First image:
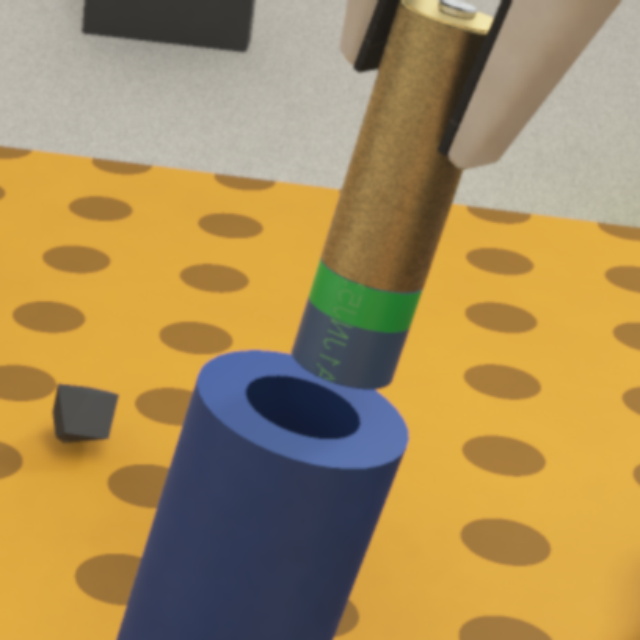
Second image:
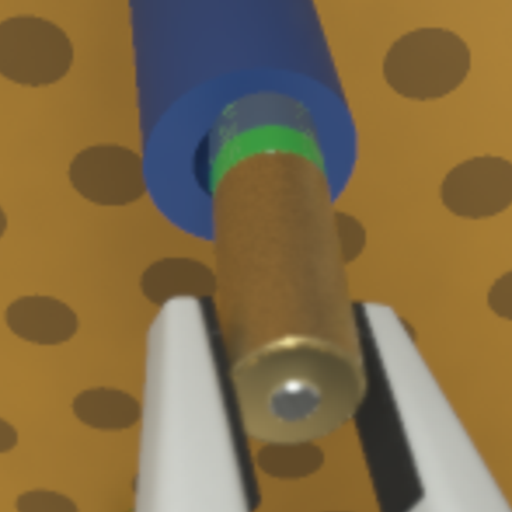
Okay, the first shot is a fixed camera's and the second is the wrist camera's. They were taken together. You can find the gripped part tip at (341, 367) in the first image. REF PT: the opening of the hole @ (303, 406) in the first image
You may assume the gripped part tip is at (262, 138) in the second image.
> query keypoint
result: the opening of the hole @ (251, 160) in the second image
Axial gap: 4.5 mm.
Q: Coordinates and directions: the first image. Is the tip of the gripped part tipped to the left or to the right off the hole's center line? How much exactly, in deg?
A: 1° right
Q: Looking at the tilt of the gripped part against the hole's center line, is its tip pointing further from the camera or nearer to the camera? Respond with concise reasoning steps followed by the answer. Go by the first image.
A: If it were straight, the gripped part would be seen about 64° from end-on
It's seen about 69° from end-on
Its back end leans 69 - 64 = 5° further from the camera, so its tip points nearer to the camera
So: Nearer
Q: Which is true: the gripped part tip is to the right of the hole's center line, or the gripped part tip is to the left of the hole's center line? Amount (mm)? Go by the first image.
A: 3.1 mm right
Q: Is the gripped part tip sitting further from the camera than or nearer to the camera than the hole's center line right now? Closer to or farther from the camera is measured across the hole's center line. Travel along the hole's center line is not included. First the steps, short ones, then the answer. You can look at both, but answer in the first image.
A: The first image: tip at (341, 367), hole at (303, 406)
The second image: tip at (262, 138), hole at (251, 160)
Let g be the gap along the axis, d the offset away from the first image's camera, and s the offset to the right in the first image
s ≈ 3.1 mm
In the first image it looks 6.7 mm out along the axis: 0.89 g + 0.46 d = 6.7
In the second image it looks -2.4 mm out along the axis: 0.6 g - 0.79 d - 0.14 s = -2.4
Solving: g = 4.5 mm, d = 5.9 mm
So: Further
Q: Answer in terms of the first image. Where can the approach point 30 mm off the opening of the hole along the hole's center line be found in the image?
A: (371, 209)
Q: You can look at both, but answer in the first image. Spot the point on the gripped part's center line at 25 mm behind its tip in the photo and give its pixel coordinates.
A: (396, 198)
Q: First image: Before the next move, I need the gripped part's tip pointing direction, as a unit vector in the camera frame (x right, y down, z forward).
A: [-0.22, 0.89, 0.41]
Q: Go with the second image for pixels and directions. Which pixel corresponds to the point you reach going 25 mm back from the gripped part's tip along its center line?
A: (277, 250)
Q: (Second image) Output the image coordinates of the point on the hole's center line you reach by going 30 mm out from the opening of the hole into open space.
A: (278, 308)
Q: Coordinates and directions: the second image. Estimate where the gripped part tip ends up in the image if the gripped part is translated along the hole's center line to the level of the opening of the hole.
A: (258, 119)
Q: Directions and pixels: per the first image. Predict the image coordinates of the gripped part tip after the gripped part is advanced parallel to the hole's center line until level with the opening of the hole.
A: (331, 395)
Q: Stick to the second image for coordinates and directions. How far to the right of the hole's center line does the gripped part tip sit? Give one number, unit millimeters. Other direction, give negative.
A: 2.1
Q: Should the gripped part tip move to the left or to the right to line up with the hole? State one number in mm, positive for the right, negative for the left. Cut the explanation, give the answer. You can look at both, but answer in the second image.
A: -2.1
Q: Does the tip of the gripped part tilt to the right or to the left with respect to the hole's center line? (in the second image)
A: Right
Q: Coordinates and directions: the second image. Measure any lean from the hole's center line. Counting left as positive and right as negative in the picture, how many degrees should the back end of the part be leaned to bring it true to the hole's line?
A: -2°
